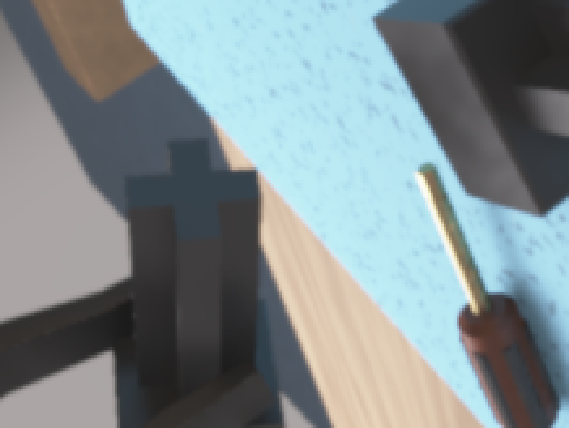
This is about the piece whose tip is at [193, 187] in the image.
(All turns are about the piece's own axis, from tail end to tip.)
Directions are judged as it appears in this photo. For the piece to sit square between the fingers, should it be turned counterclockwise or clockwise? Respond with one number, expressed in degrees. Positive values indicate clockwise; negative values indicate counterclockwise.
-20
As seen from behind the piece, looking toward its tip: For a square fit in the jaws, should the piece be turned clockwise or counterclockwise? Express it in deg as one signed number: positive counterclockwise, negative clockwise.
-20
